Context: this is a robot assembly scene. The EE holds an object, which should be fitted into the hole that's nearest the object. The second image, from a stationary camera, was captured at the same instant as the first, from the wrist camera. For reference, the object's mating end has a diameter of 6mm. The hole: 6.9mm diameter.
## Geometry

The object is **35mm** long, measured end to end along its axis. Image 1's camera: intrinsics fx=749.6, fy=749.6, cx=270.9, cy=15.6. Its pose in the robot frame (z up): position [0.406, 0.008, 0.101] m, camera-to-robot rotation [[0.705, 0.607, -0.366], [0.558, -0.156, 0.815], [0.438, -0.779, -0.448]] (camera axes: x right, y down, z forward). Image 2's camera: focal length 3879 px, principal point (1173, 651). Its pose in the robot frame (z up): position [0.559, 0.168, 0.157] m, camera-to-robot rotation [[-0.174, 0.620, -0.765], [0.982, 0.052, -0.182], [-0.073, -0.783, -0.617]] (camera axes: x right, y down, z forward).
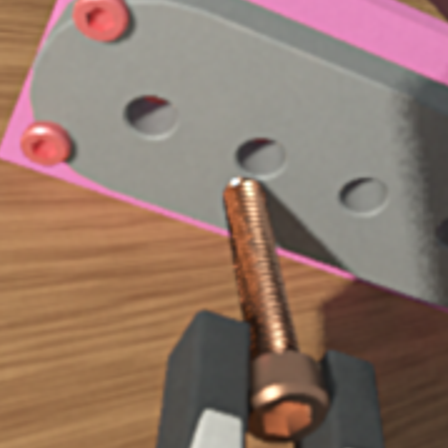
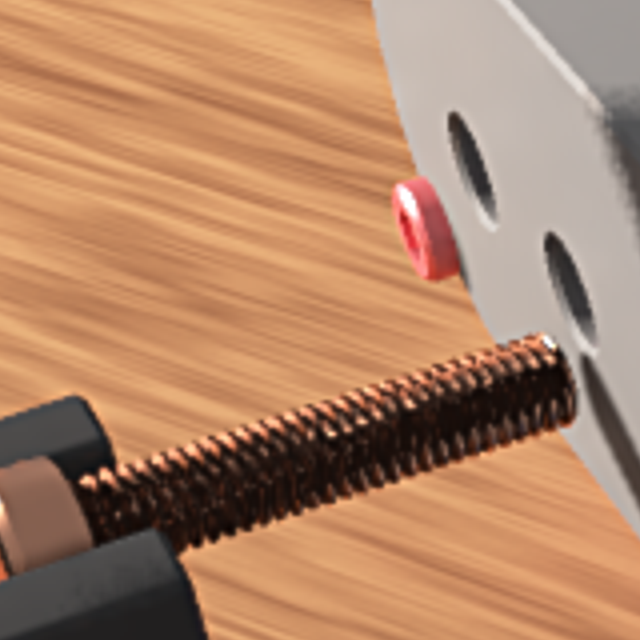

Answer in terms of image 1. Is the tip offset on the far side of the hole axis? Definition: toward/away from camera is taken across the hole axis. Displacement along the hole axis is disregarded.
yes
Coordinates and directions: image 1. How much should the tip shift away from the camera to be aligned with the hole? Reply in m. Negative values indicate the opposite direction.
-0.005
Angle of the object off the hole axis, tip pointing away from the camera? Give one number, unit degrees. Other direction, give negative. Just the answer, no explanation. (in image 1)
2.7
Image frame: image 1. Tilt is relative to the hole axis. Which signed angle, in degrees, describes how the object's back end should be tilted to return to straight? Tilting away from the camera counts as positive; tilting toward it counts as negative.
+2.7°
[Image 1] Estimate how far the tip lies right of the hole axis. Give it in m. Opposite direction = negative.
-0.002
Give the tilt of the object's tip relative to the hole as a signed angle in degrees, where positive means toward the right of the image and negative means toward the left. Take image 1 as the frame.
-9.3°
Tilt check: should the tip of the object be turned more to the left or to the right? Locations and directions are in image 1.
right
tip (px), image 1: (242, 192)
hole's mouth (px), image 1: (261, 159)
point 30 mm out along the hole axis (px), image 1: (257, 345)
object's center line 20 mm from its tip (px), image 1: (264, 304)
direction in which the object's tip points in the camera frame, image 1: [-0.16, -0.46, 0.87]
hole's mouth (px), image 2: (570, 294)
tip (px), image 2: (556, 378)
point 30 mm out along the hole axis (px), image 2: (70, 463)
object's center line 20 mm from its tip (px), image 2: (241, 480)
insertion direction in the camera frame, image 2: [0.88, -0.34, 0.33]
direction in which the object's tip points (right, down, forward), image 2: [0.81, -0.32, 0.49]
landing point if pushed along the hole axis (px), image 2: (584, 369)
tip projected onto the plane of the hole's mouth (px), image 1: (243, 184)
